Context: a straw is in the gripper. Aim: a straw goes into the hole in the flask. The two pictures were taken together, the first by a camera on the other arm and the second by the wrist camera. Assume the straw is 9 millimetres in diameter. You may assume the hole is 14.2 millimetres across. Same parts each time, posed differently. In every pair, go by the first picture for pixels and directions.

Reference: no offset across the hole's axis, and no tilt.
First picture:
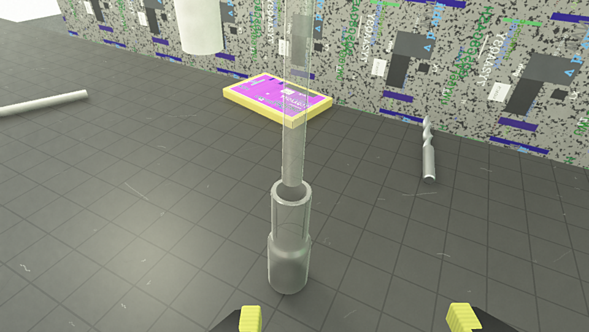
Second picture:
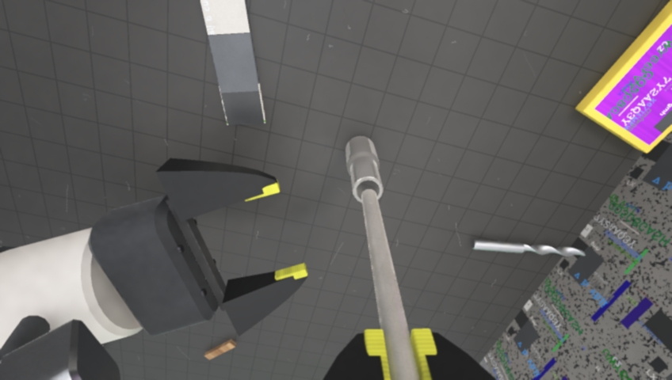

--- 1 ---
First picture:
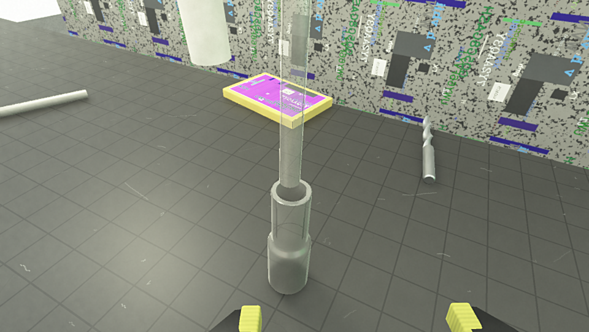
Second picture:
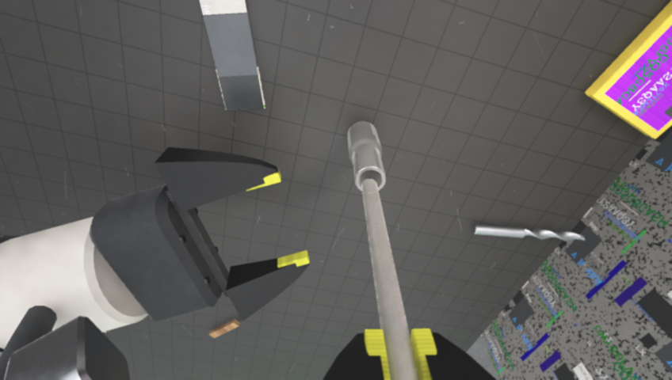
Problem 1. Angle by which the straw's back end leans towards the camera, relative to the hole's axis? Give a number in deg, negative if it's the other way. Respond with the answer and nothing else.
-0.1
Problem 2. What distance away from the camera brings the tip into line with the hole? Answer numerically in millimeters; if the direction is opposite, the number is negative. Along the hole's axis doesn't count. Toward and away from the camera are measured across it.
+1.3
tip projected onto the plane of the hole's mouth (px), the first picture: (289, 192)

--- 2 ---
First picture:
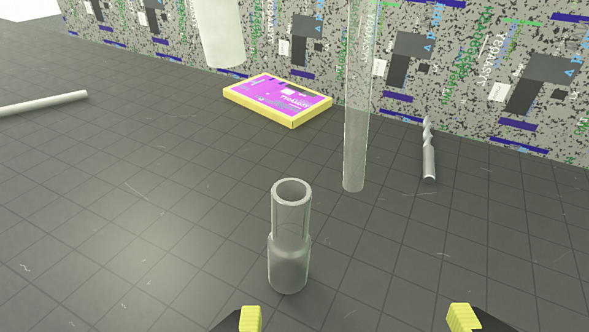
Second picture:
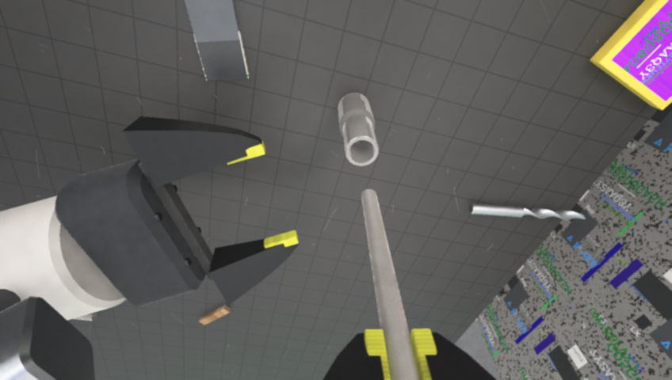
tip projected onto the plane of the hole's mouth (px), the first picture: (351, 193)
